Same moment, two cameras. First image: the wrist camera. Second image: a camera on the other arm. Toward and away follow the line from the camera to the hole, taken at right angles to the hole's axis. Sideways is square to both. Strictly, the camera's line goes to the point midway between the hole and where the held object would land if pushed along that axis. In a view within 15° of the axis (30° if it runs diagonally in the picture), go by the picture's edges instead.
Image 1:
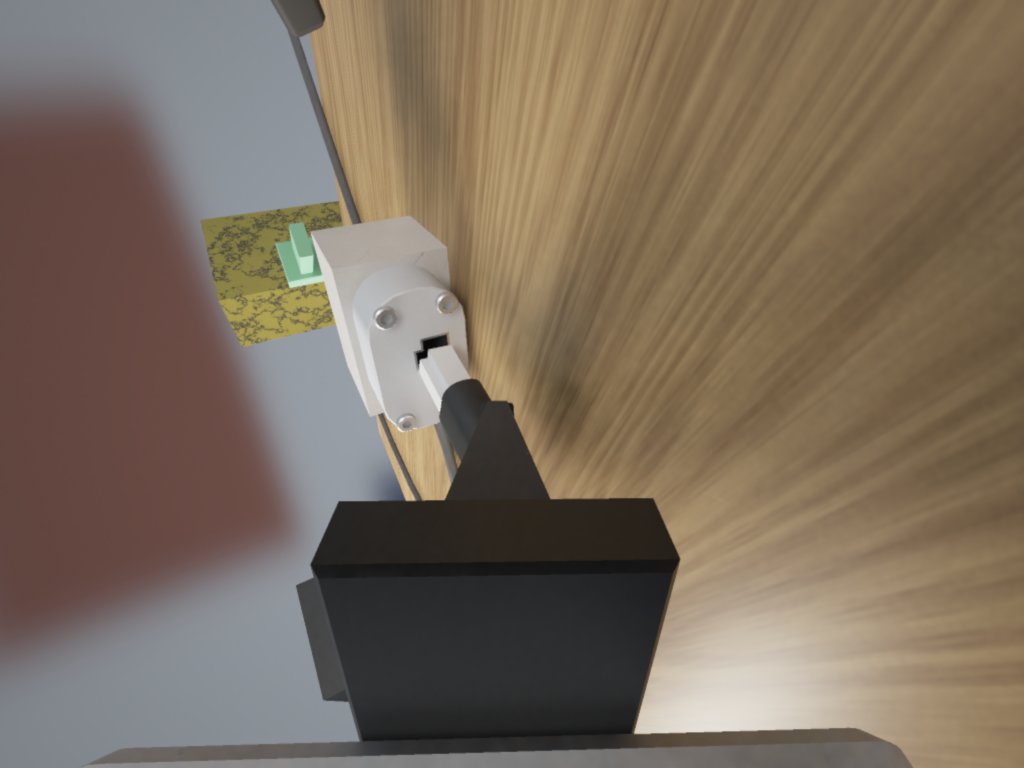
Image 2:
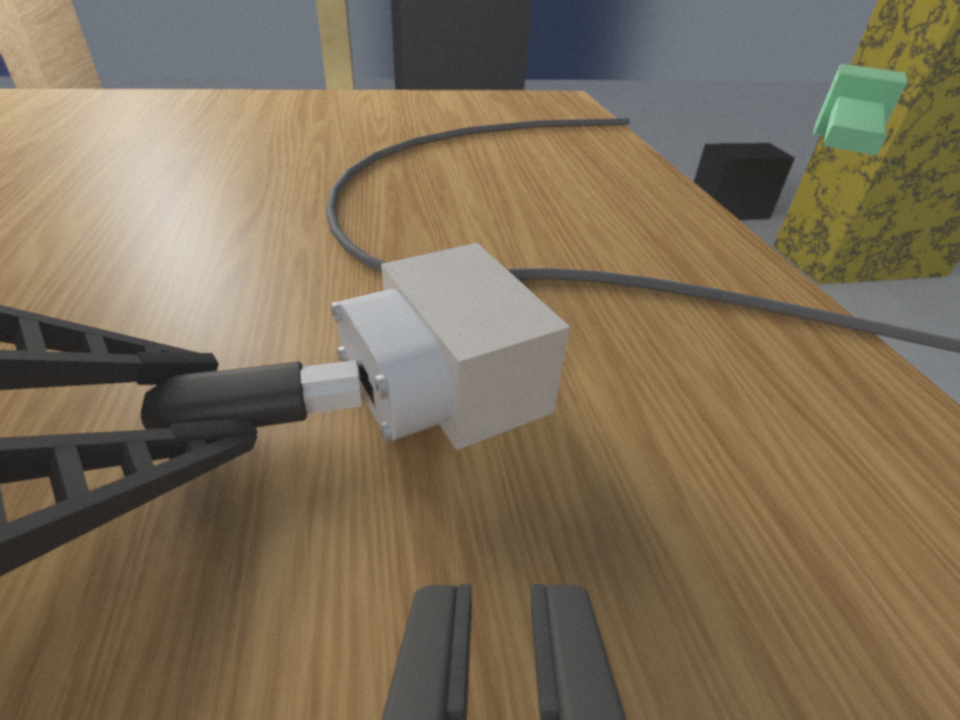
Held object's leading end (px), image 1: (437,361)
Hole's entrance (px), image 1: (436,355)
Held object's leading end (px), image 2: (359,382)
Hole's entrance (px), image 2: (366,384)
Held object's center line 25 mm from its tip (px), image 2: (266,395)
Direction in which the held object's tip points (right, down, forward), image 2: [0.97, -0.12, 0.21]
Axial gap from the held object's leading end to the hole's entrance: 1.7 mm
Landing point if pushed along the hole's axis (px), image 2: (365,381)
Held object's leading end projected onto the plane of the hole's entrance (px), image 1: (435,358)

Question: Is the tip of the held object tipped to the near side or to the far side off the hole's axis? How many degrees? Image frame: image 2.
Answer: 11° to the near side

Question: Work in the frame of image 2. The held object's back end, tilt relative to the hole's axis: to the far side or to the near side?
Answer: Far side

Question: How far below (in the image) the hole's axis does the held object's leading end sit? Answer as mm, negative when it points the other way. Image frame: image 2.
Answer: -0.9

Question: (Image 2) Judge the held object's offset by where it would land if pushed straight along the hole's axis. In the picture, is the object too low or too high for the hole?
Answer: It's too high in the picture.

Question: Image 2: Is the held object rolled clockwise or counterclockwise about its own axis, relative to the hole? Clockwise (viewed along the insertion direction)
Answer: Clockwise

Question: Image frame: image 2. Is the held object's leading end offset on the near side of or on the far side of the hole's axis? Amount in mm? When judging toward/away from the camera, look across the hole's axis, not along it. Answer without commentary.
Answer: 0.3 mm to the far side

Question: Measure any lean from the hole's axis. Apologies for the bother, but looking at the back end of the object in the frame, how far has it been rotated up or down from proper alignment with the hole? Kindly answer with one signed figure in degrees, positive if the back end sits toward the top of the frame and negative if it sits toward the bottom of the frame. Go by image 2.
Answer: +10°

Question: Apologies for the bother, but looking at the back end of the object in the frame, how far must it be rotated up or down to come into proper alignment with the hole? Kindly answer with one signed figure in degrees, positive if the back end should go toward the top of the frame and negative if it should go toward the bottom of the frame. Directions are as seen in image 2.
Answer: -10°

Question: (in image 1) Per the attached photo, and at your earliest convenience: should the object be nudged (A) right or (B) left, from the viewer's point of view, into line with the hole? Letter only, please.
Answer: A

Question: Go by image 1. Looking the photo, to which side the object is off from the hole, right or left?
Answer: Left
